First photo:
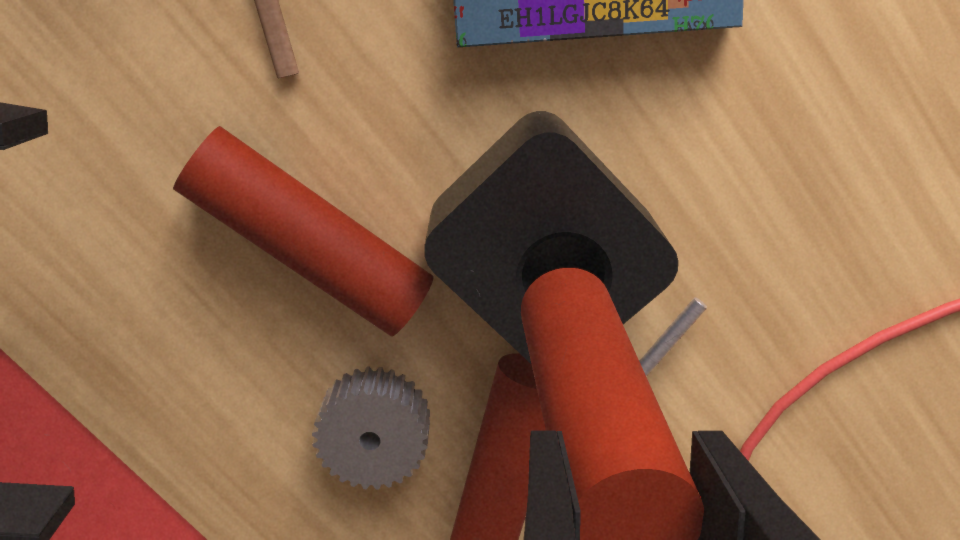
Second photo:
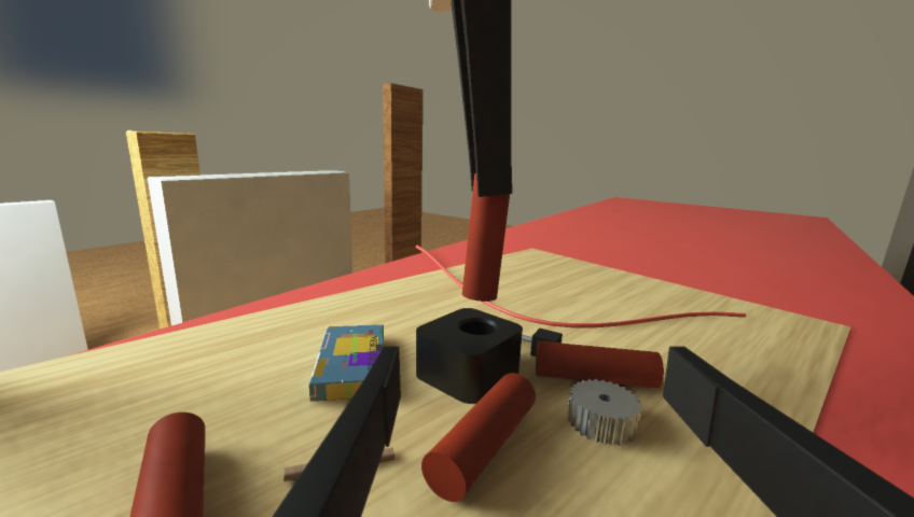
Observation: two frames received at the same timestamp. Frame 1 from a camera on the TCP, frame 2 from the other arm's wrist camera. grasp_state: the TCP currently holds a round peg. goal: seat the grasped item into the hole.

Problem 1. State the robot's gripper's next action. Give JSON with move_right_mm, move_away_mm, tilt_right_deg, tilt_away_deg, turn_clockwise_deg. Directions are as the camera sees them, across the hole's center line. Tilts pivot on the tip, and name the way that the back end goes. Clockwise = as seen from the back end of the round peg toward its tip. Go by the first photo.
{"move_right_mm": 1.7, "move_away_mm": 0.9, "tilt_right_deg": -2, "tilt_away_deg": -5, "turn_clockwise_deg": 0}
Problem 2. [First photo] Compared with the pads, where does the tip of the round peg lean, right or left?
Left
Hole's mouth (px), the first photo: (564, 278)
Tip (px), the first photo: (565, 308)
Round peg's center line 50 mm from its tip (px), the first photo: (601, 416)
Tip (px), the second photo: (479, 295)
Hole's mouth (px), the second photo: (477, 326)
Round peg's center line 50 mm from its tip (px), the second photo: (487, 224)
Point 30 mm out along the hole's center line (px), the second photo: (480, 286)
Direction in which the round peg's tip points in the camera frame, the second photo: [-0.10, 0.97, 0.21]
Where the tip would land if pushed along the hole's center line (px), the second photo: (477, 327)
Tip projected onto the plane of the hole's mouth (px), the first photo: (557, 276)
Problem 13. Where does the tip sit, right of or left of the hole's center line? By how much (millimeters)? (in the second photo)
Left, 0.1 mm
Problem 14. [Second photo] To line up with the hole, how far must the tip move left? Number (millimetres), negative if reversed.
-0.1
